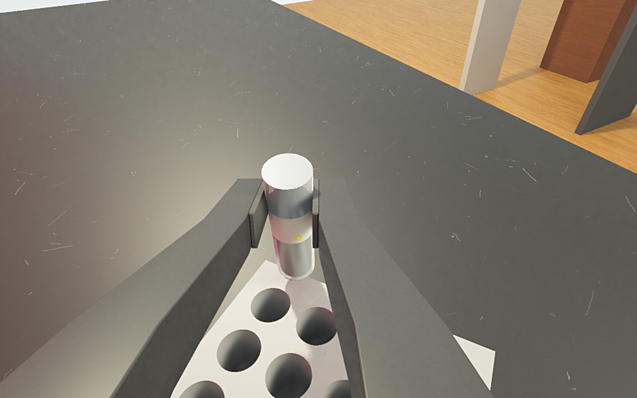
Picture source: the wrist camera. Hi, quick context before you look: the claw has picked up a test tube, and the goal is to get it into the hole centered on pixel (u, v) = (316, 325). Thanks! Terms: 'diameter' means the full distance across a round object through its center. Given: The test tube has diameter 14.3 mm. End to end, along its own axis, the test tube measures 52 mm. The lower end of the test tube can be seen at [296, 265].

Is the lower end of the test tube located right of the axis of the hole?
No
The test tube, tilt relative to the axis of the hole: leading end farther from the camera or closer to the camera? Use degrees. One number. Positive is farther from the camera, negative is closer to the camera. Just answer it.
9
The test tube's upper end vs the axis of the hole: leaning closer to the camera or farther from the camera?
Closer
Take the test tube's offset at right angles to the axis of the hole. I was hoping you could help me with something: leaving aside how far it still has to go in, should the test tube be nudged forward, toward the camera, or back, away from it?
forward
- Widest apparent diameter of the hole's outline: 42 px
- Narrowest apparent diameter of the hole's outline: 38 px
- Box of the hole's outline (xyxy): [295, 306, 337, 345]
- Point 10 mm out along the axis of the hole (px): [315, 309]
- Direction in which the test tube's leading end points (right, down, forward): [0.00, 0.66, 0.76]
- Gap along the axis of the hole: 6 mm
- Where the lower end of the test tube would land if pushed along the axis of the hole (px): [297, 274]
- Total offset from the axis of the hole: 24 mm
